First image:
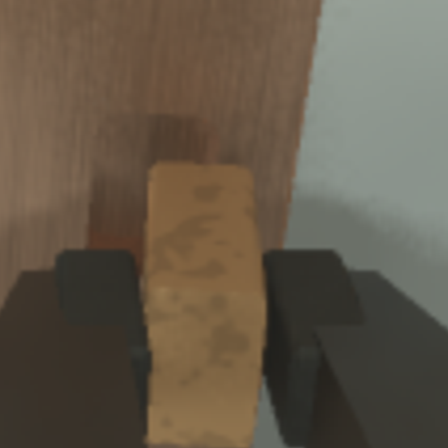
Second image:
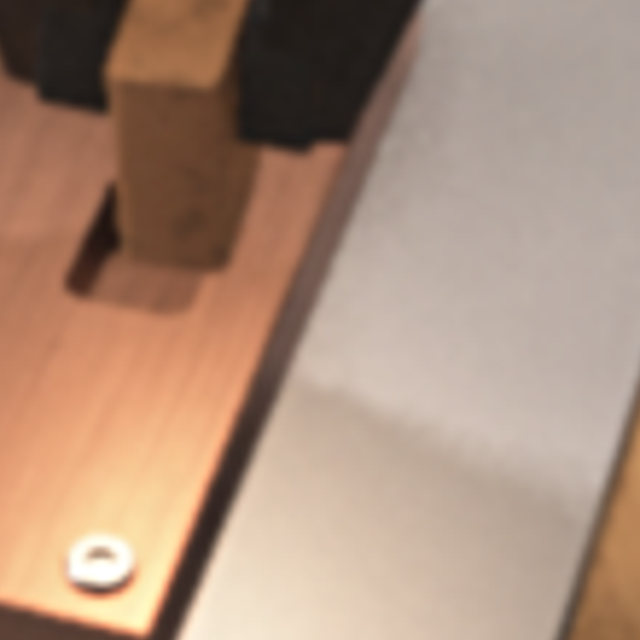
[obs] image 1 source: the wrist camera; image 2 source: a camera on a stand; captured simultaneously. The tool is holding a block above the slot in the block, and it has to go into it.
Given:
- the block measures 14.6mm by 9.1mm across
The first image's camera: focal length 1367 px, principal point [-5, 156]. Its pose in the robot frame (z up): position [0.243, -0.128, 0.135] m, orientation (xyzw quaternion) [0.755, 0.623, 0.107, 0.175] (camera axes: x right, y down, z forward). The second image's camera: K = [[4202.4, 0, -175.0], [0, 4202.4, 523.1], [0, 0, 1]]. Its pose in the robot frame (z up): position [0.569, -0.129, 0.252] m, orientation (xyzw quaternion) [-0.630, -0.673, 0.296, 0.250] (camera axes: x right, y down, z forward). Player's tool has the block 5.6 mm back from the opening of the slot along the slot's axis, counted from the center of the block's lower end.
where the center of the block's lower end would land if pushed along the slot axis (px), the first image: [192, 208]
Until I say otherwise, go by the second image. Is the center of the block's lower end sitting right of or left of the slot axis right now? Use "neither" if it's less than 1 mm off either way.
right
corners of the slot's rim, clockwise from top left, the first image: [98, 109], [223, 119], [201, 282], [83, 273]
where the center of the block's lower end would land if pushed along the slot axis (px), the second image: [191, 259]
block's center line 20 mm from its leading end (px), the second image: [180, 26]
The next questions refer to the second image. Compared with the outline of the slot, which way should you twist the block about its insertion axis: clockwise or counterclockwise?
Twist it clockwise.
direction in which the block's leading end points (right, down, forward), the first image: [0.12, -0.46, 0.88]
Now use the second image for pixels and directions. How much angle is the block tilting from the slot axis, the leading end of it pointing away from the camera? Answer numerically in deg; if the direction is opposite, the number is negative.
3
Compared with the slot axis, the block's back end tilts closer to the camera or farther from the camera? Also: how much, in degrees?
closer, 3°
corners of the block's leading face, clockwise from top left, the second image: [159, 143], [264, 155], [227, 275], [119, 262]
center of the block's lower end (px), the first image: [196, 235]
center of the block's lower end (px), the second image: [193, 208]
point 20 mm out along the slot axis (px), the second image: [153, 57]
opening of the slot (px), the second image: [149, 244]
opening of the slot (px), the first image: [151, 198]
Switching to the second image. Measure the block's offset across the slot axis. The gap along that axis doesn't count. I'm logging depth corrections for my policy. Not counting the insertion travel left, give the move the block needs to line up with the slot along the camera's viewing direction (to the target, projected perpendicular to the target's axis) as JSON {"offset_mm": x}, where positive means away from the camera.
{"offset_mm": 1.8}
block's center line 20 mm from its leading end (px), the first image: [200, 368]
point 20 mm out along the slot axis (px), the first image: [163, 304]
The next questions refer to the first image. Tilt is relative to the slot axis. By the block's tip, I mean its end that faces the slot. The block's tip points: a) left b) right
b
